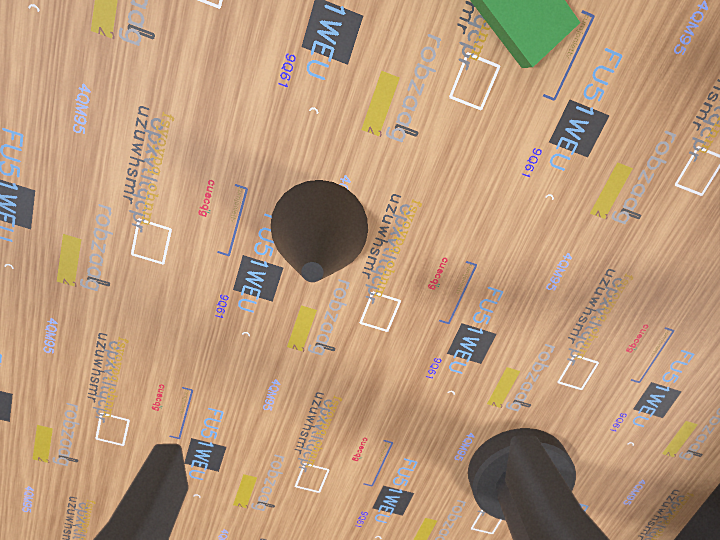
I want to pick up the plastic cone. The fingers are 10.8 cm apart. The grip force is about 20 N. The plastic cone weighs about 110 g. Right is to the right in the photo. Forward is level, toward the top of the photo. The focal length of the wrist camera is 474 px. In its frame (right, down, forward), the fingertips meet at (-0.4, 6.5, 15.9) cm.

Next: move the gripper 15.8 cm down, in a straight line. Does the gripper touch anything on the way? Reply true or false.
false

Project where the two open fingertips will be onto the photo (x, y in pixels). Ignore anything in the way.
(261, 281) and (429, 279)

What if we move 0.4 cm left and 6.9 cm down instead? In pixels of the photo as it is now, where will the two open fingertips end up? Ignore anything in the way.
(223, 356) and (453, 352)
